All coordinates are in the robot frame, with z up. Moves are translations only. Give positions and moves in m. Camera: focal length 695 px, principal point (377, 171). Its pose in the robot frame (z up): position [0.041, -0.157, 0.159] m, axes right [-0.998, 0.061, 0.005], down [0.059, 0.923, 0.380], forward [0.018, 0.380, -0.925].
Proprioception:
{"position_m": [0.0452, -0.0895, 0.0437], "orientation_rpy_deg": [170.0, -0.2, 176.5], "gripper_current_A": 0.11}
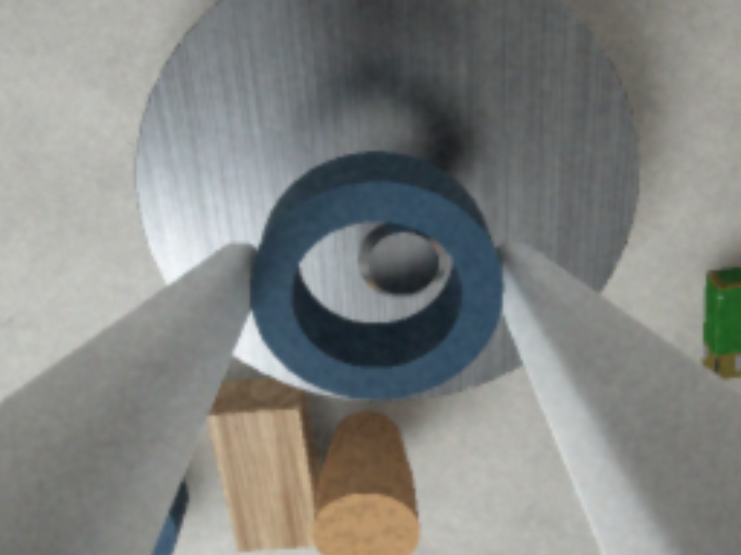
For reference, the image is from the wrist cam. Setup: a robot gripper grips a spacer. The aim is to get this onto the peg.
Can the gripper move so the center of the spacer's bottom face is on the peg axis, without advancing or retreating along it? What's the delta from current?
[-0.0053, 0.0037, 0.0000]
